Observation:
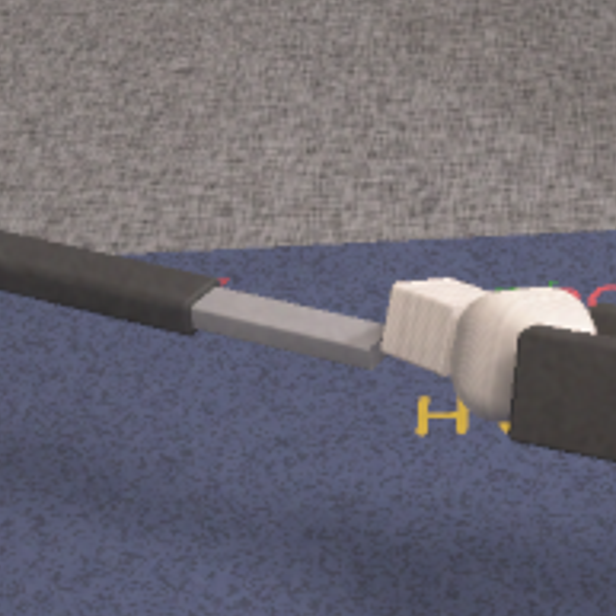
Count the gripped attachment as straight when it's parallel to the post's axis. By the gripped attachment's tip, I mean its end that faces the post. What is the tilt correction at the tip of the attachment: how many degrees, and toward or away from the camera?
8° toward the camera
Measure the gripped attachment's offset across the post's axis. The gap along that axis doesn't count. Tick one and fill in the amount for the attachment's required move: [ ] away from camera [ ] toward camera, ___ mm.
Toward camera, 2.3 mm
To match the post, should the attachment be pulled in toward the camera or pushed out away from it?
Pulled in
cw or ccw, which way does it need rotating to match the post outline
ccw
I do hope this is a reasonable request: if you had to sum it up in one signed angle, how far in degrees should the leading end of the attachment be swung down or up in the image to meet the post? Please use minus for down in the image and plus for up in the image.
-6°
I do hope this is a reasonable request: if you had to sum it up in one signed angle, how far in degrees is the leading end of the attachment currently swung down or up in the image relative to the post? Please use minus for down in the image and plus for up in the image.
+6°
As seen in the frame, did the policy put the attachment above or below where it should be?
Above
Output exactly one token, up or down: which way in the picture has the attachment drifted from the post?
up
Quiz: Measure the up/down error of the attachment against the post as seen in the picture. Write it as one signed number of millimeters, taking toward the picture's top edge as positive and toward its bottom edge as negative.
+7.0 mm
